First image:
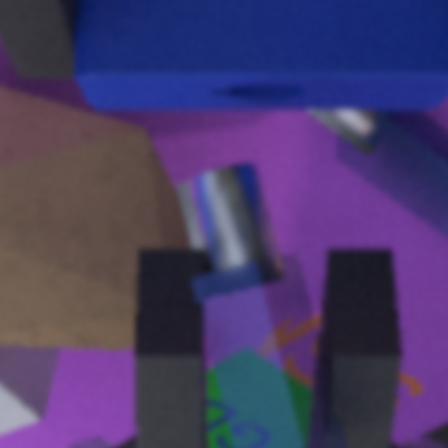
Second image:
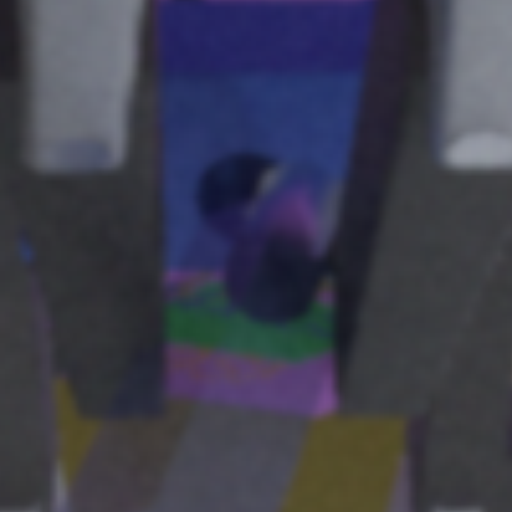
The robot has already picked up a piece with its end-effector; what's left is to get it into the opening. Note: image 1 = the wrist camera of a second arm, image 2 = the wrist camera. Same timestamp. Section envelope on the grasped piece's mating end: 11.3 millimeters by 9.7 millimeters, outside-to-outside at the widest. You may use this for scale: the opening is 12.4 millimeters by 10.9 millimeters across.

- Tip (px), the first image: (221,171)
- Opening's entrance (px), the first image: (265,91)
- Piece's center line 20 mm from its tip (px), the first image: (258,315)
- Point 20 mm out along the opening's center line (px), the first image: (265,244)
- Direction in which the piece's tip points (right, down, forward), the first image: [-0.25, -0.97, 0.02]
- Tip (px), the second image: (303,202)
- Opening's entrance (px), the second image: (244,197)
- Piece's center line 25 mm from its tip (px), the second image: (249,331)
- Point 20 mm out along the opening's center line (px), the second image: (249,297)
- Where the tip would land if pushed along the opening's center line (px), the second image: (299,155)
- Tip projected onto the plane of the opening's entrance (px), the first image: (221,98)

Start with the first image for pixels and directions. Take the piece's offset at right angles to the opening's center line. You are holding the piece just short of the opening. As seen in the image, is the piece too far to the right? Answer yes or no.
No

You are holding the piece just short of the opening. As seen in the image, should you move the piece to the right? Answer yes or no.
Yes

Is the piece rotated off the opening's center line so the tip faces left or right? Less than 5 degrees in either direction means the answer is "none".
Left

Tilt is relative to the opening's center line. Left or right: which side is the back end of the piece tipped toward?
Right

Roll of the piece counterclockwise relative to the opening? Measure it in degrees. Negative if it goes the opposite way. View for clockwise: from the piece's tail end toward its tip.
+26

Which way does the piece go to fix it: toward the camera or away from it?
Toward the camera, 5 mm.
